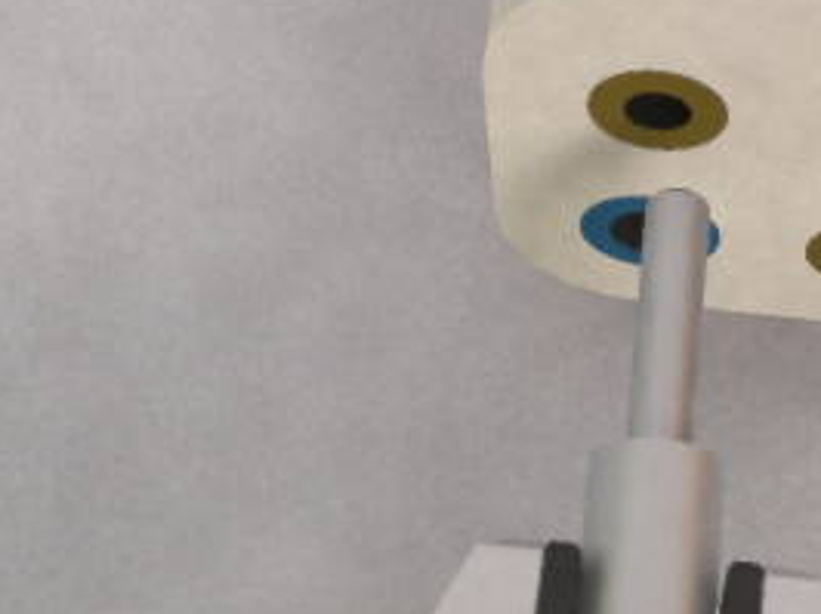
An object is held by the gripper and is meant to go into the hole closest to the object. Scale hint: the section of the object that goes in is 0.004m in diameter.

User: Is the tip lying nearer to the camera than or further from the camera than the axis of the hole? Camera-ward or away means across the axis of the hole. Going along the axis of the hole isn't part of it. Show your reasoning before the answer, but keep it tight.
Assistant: Tip at (679, 199), hole at (657, 111)
Gap along the axis ≈ 8.0 mm
Pushed straight in, it lands at (690, 89)
Its miss has a component of 25.4 px nearer to the camera
Scale that way ≈ 8.67 px/mm
Offset = 25.4 / 8.67 = 2.9 mm
So: Nearer
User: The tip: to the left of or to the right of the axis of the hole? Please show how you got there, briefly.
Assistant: Tip at (679, 199), hole at (657, 111)
Gap along the axis ≈ 8.0 mm
Pushed straight in, it lands at (690, 89)
Its miss has a component of 30.2 px to the right
Scale that way ≈ 15.55 px/mm
Offset = 30.2 / 15.55 = 1.9 mm
So: Right
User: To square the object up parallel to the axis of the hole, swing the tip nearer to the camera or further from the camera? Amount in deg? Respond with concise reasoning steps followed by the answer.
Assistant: If it were straight, the object would be seen about 60° from end-on
It's seen about 59° from end-on
Its rear end leans 60 - 59 = 1° nearer to the camera, so its tip points further from the camera
So: Nearer, 1 degree
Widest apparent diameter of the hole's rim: 69 px
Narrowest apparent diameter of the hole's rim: 38 px
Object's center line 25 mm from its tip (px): (648, 578)
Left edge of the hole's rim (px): (623, 107)
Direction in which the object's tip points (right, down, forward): [0.07, -0.93, 0.36]
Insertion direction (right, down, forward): [0.09, -0.93, 0.36]
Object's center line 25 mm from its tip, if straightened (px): (639, 578)
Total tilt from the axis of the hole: 1 degree
